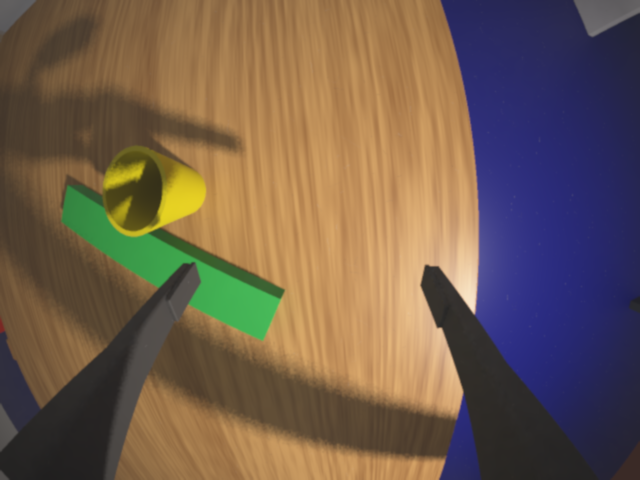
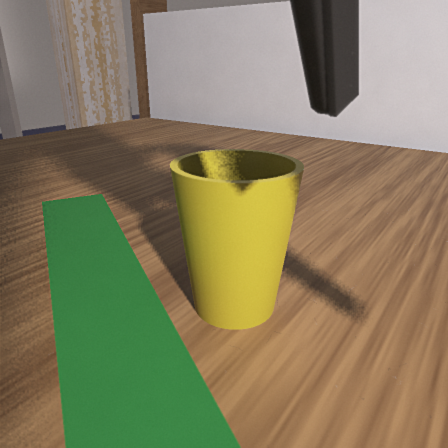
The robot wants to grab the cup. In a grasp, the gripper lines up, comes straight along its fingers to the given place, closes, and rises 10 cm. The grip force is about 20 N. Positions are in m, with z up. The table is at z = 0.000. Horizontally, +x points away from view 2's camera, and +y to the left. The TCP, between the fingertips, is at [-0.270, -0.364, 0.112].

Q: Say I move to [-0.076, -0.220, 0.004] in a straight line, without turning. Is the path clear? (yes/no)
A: no
